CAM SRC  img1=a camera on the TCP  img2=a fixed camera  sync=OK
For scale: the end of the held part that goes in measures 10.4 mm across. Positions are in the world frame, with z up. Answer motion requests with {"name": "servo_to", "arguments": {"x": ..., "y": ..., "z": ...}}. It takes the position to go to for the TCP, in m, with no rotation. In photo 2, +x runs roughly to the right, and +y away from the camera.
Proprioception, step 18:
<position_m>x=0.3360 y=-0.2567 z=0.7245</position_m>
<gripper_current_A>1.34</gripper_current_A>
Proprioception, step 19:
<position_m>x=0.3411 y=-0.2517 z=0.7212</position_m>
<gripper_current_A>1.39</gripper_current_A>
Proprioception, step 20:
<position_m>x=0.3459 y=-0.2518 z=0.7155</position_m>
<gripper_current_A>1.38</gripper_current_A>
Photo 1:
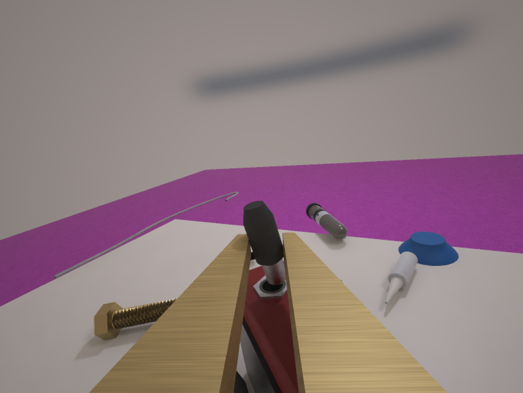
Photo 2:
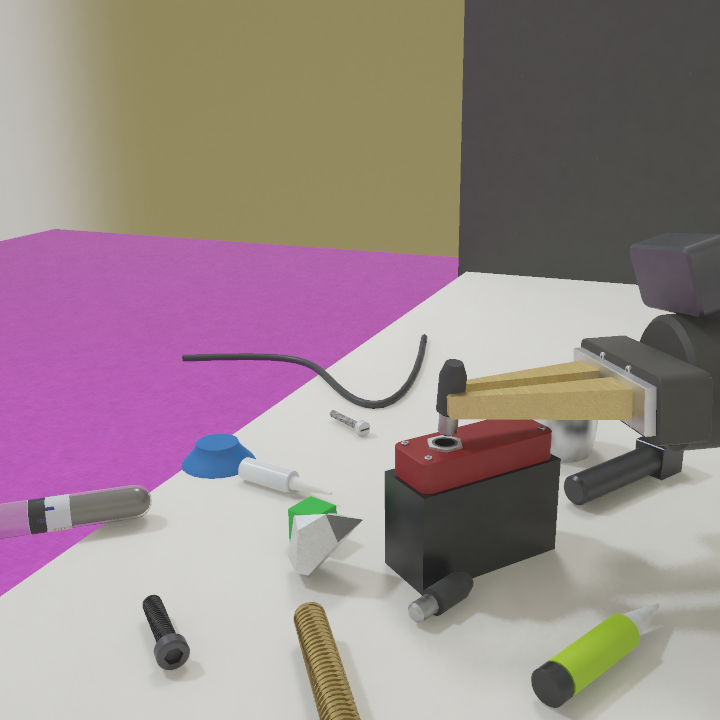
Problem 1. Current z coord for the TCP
0.7155
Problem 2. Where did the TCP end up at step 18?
x=0.3360 y=-0.2567 z=0.7245
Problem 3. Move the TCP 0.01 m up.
{"name": "servo_to", "arguments": {"x": 0.3459, "y": -0.2518, "z": 0.7255}}
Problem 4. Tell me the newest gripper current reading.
1.38 A
